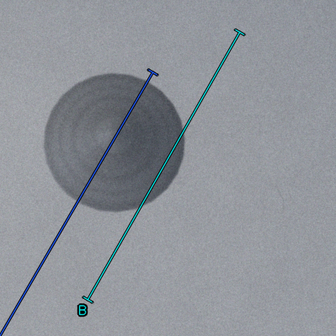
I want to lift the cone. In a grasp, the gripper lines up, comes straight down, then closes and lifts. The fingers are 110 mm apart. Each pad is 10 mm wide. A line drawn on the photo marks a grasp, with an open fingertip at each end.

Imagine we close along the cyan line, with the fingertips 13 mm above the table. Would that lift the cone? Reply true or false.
false
